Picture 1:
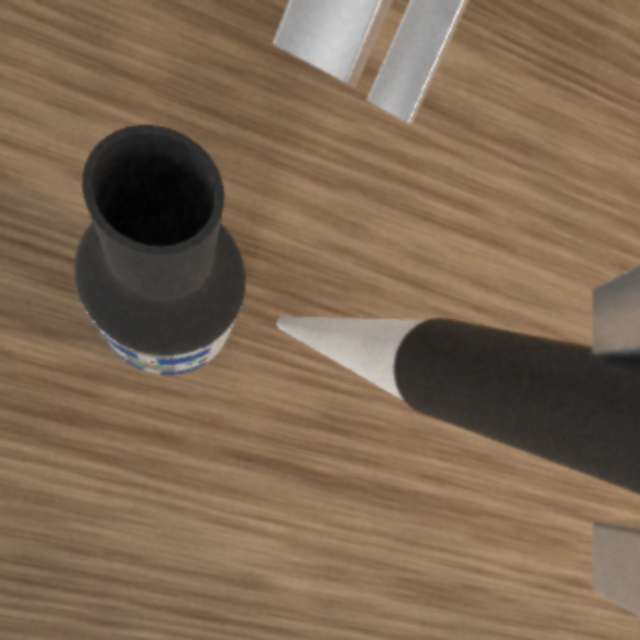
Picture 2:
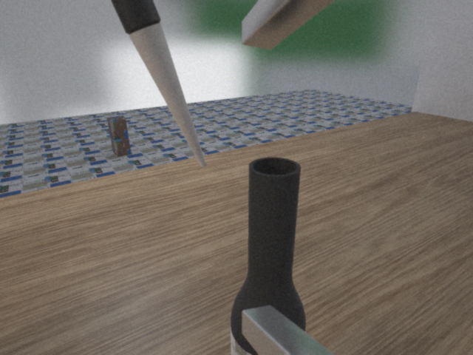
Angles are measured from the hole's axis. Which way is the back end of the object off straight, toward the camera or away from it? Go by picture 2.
Toward the camera, by 3°.
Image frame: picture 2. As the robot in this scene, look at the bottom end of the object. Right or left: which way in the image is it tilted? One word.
right
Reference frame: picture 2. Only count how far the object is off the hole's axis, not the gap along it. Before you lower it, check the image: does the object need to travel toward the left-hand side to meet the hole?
No
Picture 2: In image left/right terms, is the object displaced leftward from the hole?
Yes
